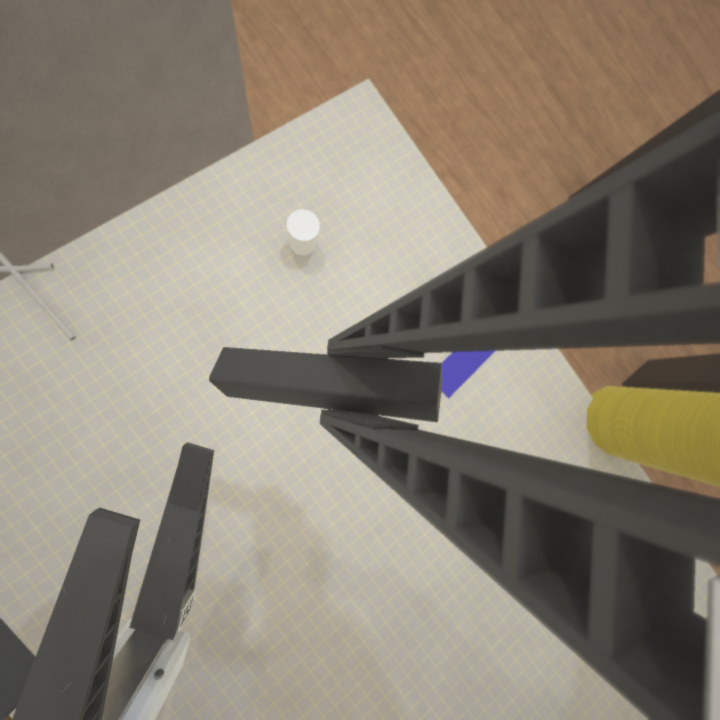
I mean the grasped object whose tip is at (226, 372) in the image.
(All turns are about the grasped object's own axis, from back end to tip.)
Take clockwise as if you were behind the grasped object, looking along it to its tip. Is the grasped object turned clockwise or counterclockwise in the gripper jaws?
Clockwise
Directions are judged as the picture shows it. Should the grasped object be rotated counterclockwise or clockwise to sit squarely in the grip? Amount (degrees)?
27° counterclockwise
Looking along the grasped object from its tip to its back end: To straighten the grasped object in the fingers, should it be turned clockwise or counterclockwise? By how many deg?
27° clockwise
